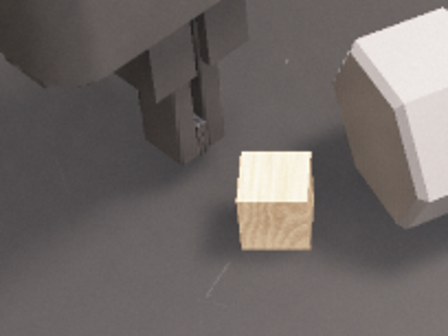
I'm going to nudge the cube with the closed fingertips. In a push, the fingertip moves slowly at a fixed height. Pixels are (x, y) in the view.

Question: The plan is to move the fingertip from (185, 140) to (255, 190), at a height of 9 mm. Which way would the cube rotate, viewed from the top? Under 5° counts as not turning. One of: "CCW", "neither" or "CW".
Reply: neither
